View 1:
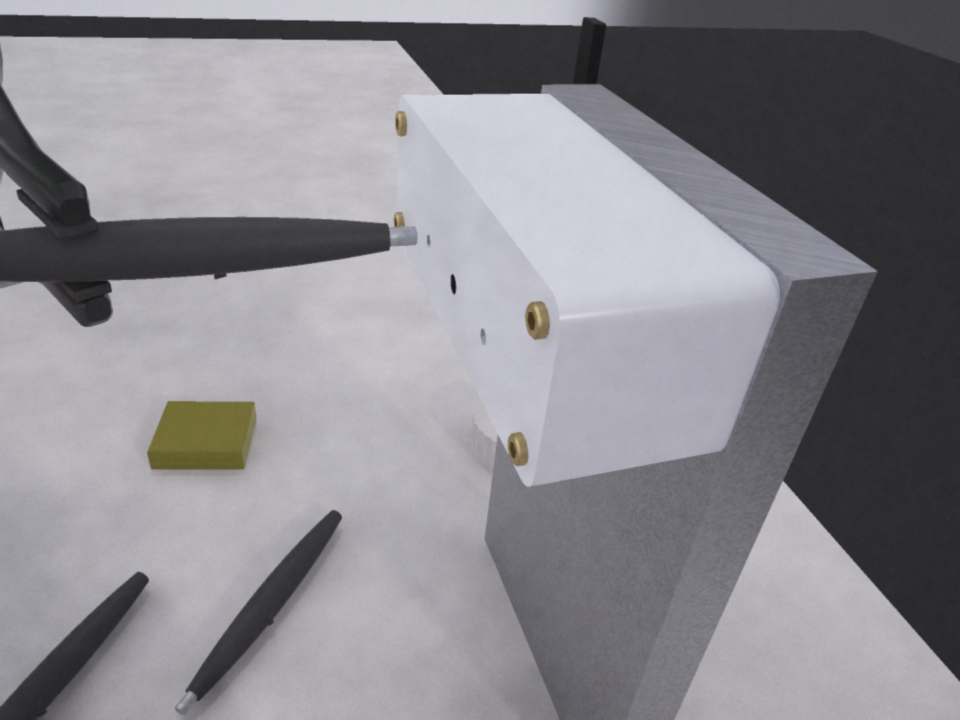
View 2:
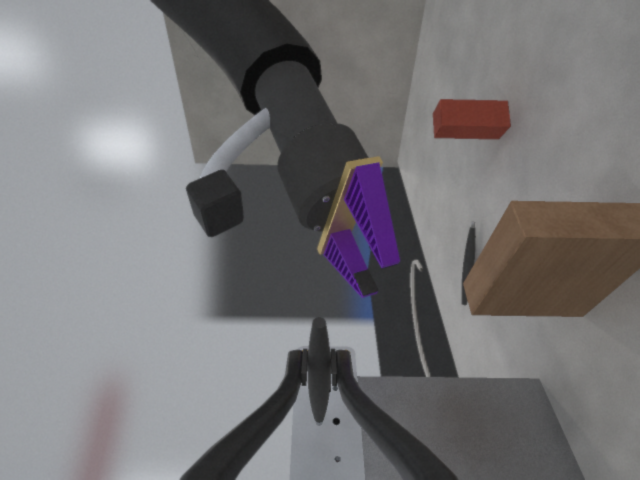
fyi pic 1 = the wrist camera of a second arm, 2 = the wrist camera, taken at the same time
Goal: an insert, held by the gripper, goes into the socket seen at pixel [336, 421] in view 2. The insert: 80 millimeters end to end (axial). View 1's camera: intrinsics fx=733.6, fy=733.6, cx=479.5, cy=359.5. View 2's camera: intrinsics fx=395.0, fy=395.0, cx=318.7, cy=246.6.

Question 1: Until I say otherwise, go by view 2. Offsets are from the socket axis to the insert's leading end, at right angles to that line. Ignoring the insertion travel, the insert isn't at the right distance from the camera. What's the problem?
It's too close to the camera.

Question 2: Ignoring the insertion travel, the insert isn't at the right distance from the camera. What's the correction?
Move it farther from the camera.

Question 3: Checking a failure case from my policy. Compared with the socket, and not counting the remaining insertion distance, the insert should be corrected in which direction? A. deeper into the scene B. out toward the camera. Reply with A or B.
A

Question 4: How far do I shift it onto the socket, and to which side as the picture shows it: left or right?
8.5 mm to the right

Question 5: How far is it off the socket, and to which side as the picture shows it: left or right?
8.5 mm to the left
